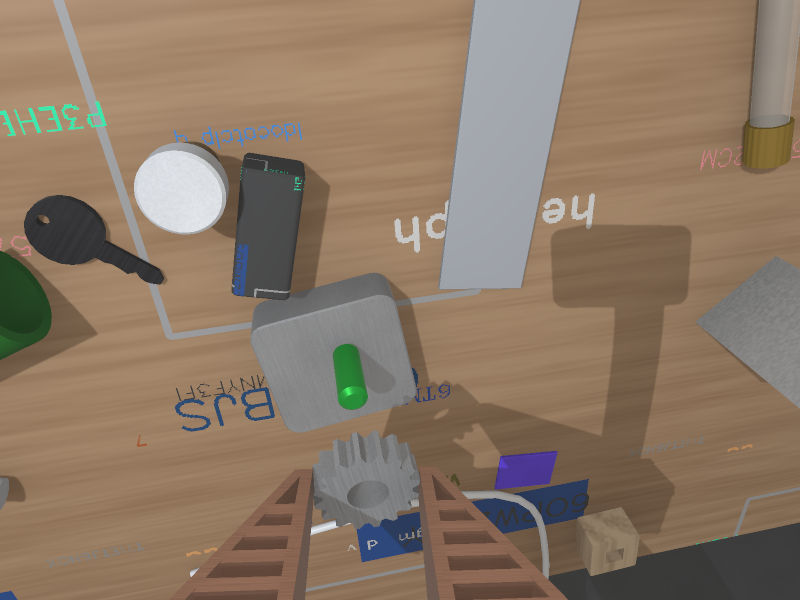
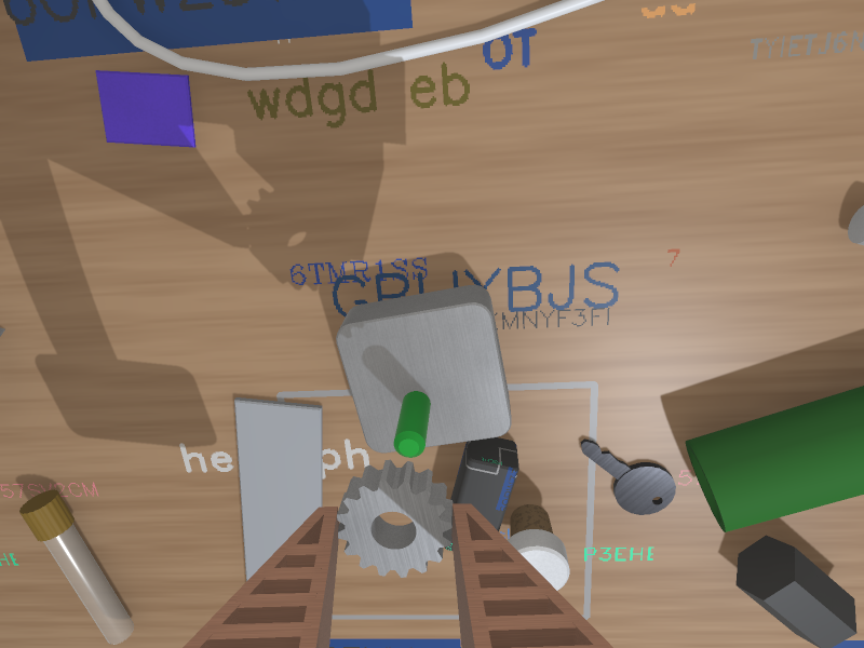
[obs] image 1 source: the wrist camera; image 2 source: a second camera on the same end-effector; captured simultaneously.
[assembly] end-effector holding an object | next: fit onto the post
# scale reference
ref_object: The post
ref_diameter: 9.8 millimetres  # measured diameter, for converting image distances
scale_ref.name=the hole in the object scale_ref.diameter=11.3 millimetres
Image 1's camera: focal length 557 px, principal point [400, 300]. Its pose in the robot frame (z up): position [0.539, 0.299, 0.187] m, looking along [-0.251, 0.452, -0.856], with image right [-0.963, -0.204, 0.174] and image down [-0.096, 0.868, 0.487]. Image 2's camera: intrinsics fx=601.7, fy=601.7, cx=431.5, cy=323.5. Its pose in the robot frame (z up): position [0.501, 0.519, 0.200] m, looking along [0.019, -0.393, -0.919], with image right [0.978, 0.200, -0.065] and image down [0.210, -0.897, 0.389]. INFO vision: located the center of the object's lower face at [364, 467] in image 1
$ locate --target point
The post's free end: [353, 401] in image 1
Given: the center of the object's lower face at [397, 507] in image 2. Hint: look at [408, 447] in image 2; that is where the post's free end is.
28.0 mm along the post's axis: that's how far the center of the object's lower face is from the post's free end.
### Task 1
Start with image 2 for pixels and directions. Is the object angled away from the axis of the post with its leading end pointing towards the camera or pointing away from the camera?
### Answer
away

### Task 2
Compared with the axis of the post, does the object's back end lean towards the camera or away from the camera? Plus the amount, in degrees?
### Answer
towards, 3°

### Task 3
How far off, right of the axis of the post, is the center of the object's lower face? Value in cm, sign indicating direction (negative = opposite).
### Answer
-0.01
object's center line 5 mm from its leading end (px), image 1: [366, 482]
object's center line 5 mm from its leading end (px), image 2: [395, 520]
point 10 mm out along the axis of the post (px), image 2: [405, 467]
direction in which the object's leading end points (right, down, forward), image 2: [0.06, -0.34, 0.94]
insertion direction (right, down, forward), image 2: [0.07, -0.39, 0.92]
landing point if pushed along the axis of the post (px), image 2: [408, 445]
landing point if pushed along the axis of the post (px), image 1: [353, 403]

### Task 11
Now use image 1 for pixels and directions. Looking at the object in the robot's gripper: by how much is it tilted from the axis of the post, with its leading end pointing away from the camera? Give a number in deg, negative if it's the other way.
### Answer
-3

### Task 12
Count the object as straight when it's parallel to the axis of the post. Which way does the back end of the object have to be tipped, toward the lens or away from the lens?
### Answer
Toward the lens
